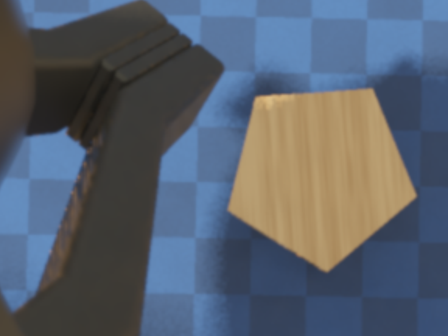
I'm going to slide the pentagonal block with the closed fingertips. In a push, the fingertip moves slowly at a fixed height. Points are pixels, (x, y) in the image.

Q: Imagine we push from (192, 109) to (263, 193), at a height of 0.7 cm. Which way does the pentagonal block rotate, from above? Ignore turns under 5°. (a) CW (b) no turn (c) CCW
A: c
